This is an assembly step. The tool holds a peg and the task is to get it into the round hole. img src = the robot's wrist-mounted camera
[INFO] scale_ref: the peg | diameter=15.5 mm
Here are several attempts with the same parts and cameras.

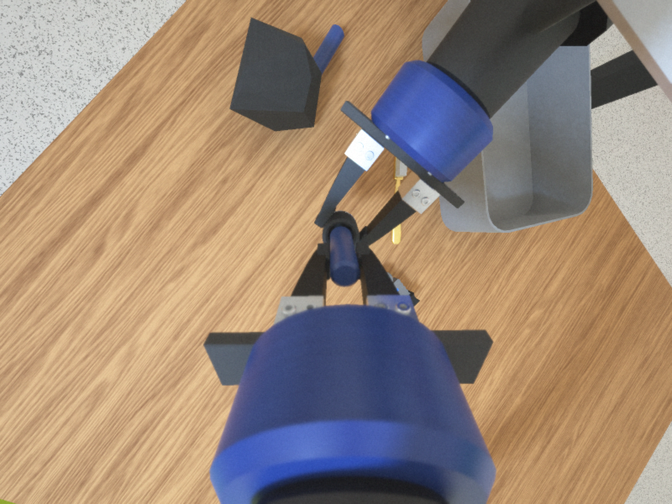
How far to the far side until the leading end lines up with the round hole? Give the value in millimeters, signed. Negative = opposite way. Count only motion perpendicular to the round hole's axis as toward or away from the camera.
0.9

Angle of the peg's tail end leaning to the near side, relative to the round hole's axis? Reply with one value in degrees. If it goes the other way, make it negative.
0

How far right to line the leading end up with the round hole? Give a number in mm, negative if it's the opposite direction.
0.1
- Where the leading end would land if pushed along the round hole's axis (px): [340, 235]

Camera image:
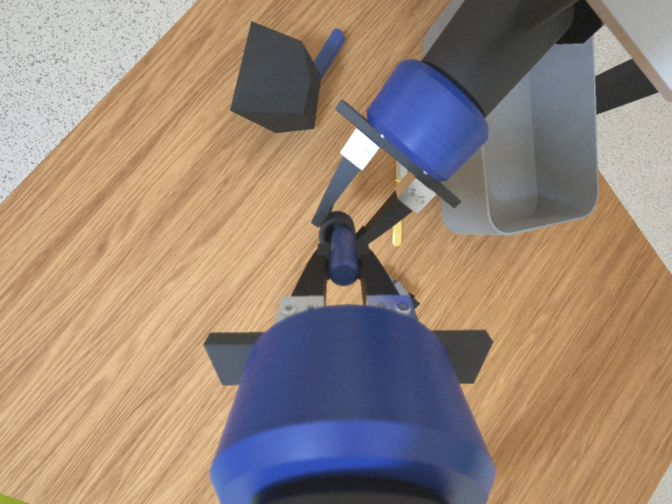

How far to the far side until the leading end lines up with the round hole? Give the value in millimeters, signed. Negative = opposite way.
-0.1

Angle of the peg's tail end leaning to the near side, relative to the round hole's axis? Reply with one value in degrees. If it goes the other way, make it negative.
0

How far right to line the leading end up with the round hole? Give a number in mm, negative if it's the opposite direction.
-3.6
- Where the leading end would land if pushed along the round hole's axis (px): [342, 236]

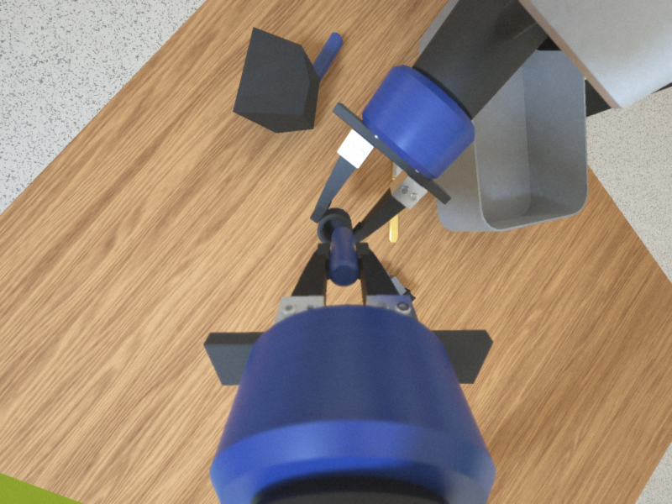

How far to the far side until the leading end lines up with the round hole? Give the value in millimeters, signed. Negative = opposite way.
0.1

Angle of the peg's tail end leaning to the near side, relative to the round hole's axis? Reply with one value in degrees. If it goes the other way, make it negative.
-1

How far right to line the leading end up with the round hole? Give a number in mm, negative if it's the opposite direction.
-5.5
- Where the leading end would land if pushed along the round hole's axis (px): [342, 231]

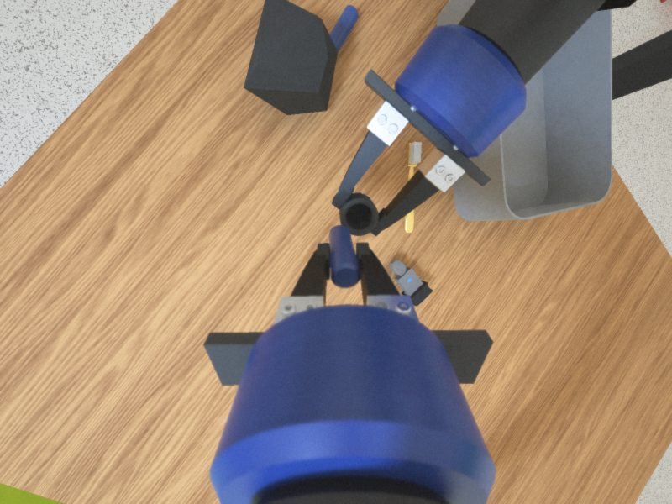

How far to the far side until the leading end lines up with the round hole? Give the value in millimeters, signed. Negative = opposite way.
-9.2

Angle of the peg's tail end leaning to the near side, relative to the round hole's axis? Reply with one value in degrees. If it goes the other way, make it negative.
-3

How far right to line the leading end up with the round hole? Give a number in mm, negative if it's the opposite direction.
15.9
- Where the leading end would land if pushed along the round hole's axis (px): [339, 234]

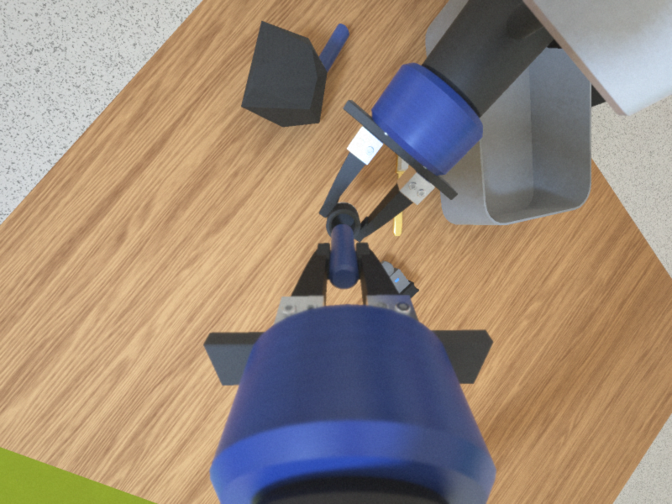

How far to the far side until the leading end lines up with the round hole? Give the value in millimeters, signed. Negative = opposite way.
0.8

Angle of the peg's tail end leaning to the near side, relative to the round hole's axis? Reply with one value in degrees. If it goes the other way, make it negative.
-3

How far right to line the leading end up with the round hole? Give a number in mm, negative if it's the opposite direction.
1.0
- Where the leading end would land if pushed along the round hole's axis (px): [342, 225]

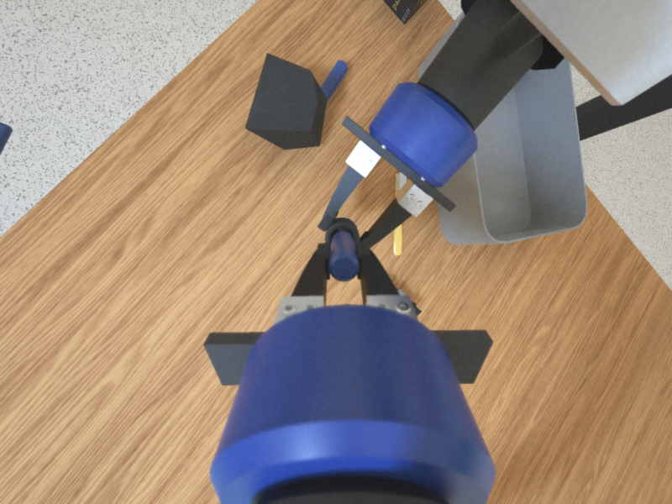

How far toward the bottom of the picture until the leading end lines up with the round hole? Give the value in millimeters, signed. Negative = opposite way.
1.8

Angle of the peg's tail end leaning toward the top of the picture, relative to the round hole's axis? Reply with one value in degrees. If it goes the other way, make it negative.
2

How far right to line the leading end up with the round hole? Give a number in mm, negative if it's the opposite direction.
0.1
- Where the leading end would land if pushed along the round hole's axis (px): [342, 237]

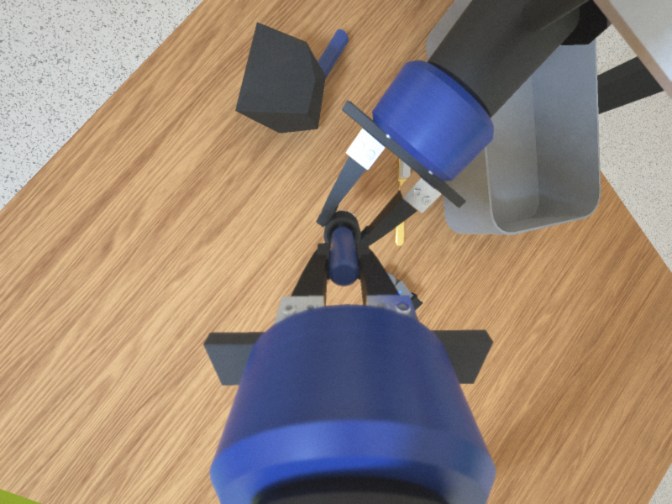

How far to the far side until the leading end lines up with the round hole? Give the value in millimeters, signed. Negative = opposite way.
0.0

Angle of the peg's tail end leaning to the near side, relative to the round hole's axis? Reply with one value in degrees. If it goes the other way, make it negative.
0

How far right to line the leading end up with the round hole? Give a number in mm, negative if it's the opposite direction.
0.0
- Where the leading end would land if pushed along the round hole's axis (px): [342, 235]
